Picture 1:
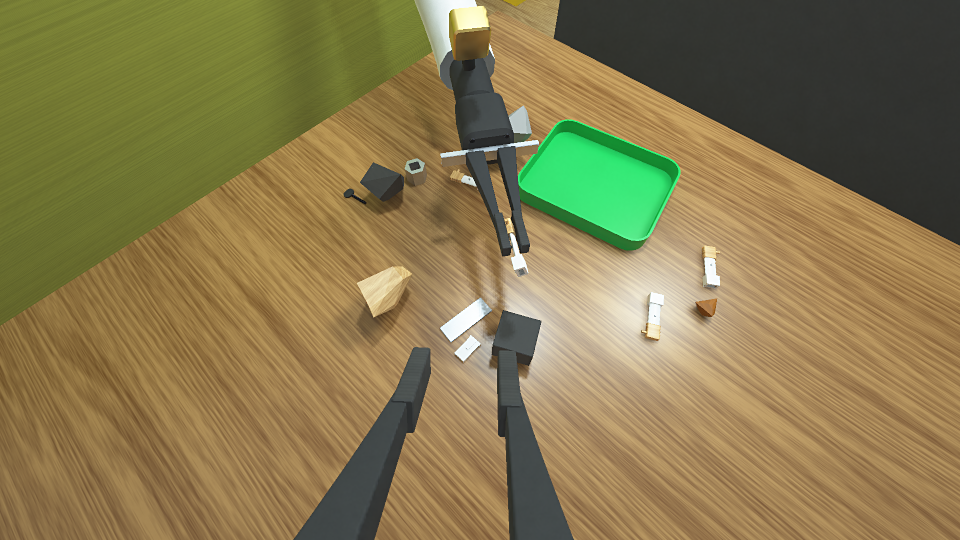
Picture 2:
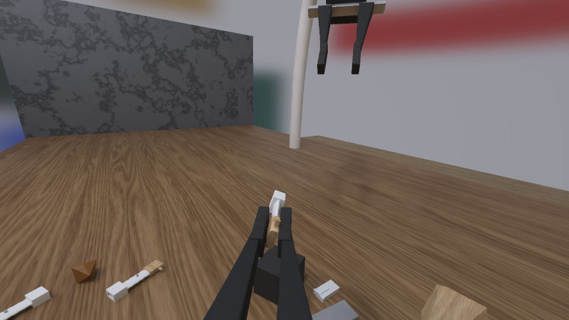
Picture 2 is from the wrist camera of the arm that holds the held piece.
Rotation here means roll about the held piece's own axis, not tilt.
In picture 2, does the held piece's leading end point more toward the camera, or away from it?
away
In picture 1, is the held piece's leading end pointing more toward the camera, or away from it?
toward
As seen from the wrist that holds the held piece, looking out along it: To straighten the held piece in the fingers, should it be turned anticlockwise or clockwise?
anticlockwise
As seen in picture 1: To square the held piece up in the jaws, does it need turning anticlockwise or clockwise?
clockwise
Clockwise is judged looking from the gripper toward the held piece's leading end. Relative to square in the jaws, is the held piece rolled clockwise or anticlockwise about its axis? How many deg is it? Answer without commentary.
19° clockwise
